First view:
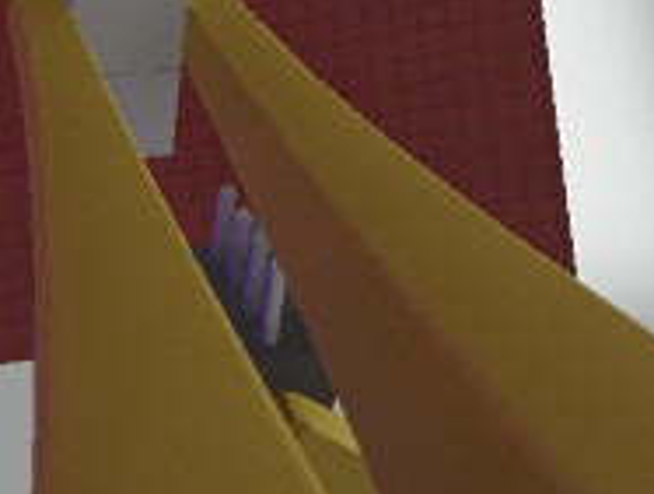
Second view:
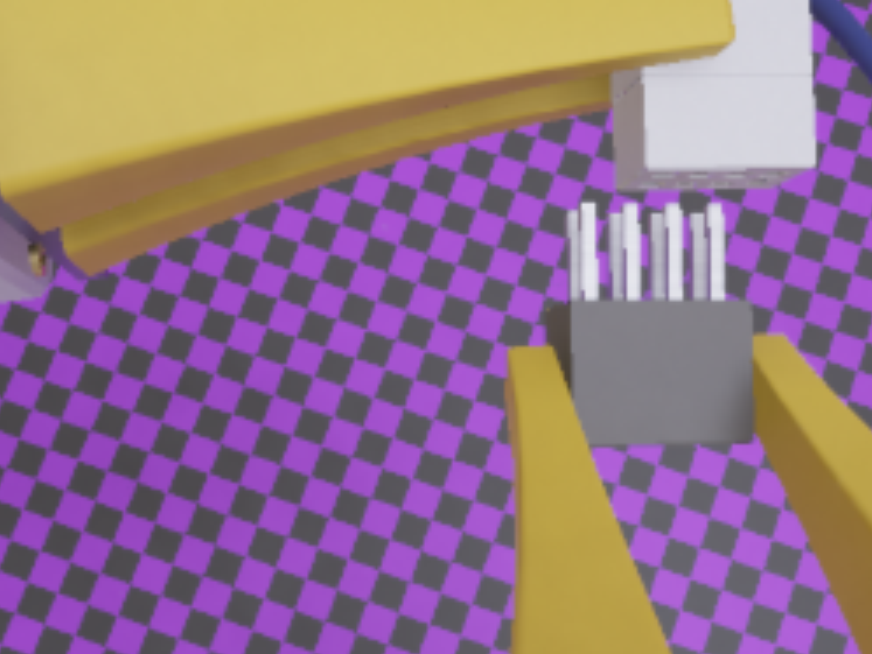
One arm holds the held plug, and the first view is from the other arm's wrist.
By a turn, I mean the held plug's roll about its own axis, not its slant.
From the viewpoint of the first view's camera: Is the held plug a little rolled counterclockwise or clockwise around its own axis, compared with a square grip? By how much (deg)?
counterclockwise, 5.4 degrees
